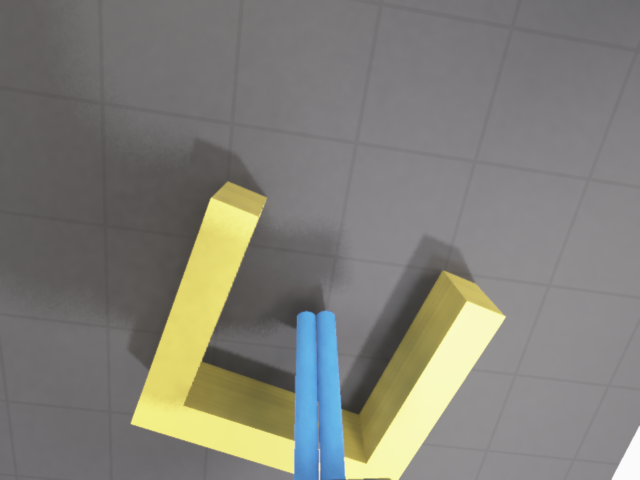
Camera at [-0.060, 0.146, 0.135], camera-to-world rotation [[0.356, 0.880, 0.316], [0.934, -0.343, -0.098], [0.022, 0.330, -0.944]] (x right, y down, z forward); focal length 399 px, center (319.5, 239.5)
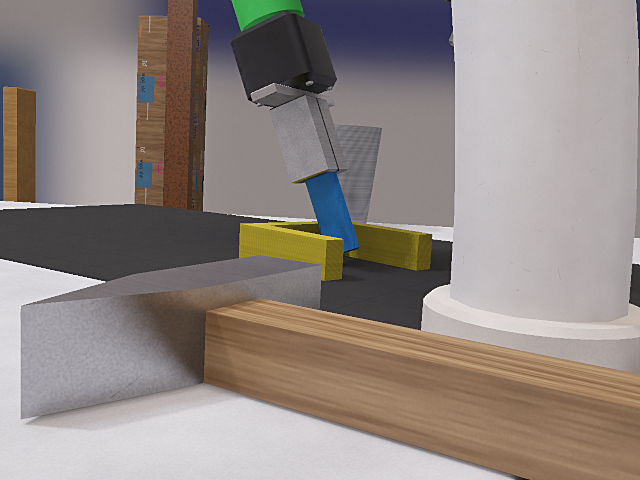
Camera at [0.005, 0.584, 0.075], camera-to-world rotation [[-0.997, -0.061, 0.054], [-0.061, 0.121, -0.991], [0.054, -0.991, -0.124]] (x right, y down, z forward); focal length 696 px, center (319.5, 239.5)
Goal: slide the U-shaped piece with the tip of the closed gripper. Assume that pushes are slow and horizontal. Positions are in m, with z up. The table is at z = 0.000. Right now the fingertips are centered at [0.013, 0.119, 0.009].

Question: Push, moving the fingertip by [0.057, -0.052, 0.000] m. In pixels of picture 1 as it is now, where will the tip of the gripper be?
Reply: [250, 476]

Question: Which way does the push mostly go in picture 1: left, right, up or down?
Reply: down

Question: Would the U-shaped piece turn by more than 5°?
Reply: No.
